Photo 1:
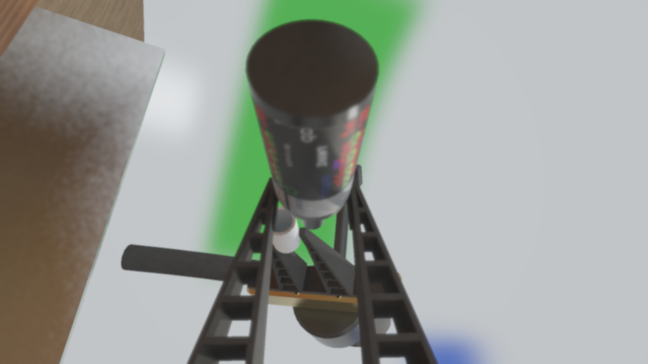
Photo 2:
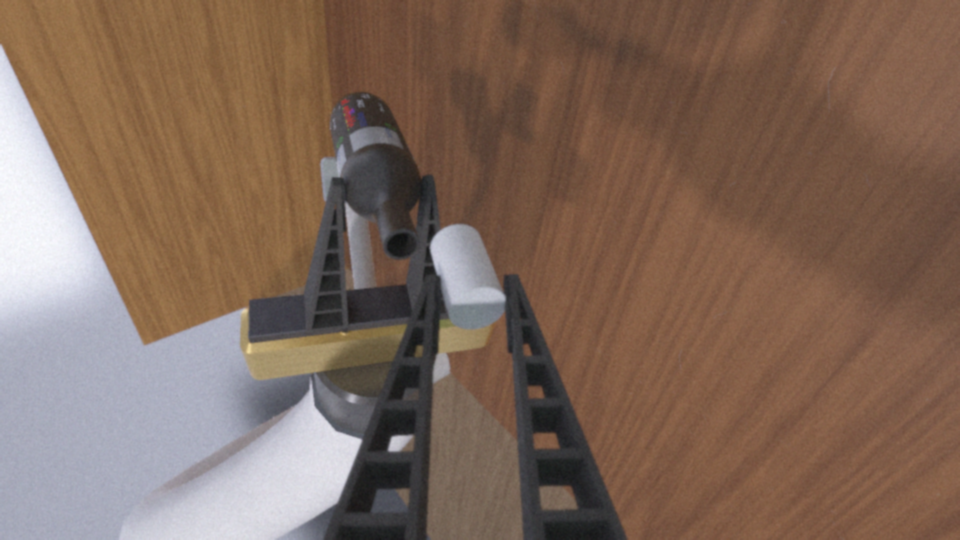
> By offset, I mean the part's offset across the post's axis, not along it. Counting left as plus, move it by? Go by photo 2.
16.3 mm
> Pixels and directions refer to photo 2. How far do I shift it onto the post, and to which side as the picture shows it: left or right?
16.3 mm to the left
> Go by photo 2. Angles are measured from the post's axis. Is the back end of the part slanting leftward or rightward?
It slants leftward.
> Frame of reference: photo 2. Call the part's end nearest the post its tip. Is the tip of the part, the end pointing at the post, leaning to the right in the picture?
Yes
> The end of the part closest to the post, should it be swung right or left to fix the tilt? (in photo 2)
It should be swung left.
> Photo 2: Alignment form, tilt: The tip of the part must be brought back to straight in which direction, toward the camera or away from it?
The tip must be brought back 3° away from the camera.
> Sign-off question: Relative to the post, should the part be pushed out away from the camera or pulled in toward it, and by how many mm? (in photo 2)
In toward the camera, 6.3 mm
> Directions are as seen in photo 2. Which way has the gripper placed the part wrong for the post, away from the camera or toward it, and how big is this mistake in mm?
Away from the camera, 6.3 mm.
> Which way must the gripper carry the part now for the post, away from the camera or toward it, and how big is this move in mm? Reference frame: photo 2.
Toward the camera, 6.3 mm.
